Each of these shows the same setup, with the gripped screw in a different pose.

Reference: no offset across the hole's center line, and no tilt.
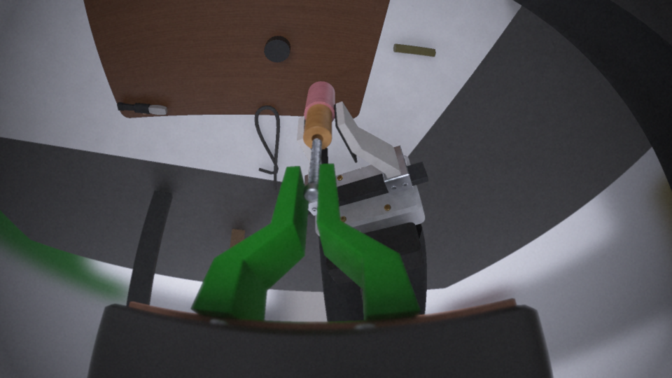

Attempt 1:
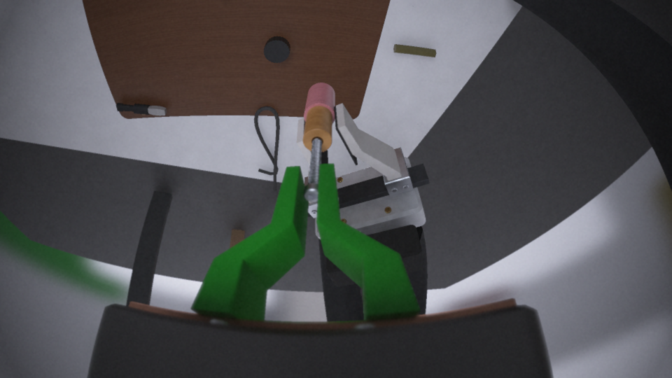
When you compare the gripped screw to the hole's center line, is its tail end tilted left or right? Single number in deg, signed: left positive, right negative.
0
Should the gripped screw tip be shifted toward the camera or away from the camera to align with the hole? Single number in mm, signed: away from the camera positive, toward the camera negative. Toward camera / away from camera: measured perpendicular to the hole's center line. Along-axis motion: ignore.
0

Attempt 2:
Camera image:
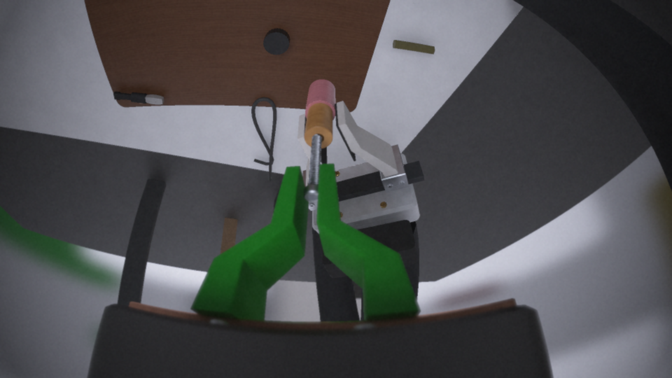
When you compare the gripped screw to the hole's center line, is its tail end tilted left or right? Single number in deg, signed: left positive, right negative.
0
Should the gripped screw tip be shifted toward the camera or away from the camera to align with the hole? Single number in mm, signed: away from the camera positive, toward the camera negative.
4

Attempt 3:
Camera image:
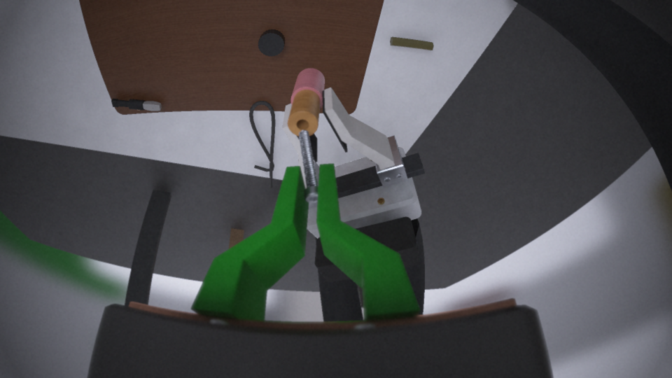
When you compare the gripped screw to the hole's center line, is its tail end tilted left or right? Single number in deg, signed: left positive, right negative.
-13
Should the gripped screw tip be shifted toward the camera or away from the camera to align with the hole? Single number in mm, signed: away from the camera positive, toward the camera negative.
-4

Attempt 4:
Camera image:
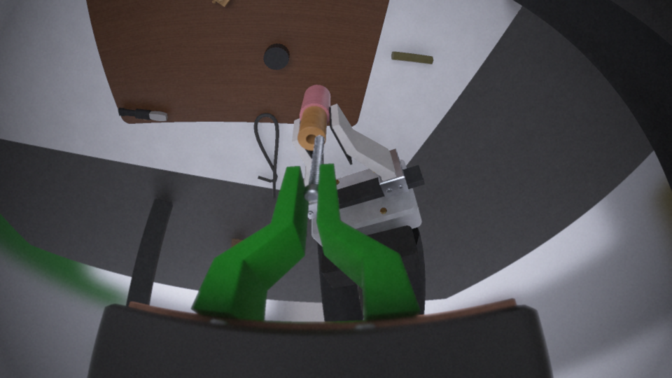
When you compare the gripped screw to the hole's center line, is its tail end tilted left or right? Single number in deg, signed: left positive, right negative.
1
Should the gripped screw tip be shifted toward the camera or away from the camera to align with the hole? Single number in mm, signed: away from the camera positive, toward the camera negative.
4

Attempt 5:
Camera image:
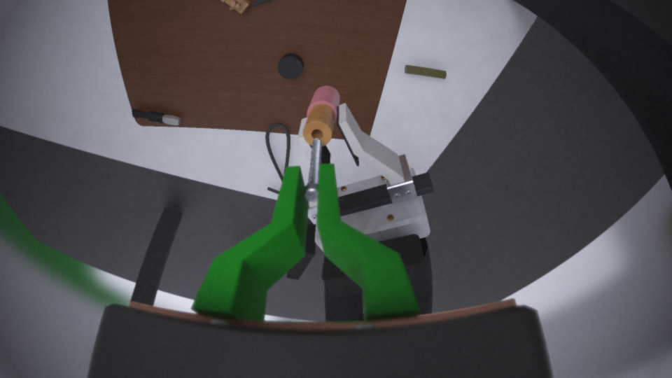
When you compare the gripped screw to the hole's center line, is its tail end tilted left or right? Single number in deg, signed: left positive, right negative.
-5
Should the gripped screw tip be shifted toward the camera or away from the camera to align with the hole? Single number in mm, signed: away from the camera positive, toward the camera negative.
-3

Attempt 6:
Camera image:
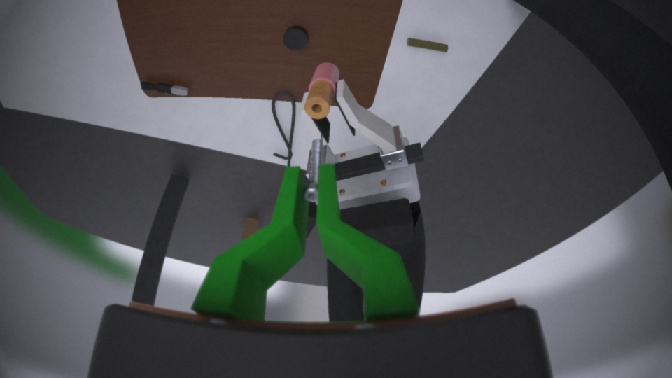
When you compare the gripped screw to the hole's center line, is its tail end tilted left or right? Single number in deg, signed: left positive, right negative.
-5
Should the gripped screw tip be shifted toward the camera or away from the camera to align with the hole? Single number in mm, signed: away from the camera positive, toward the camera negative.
-3

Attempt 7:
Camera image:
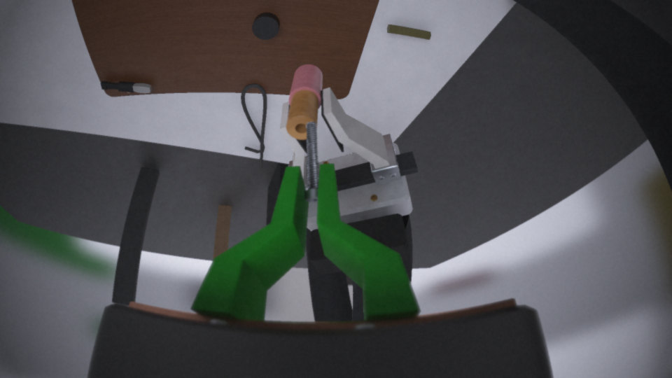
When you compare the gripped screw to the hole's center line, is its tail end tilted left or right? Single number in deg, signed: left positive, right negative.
-6
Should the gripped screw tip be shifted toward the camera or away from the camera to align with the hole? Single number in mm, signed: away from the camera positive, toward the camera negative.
4
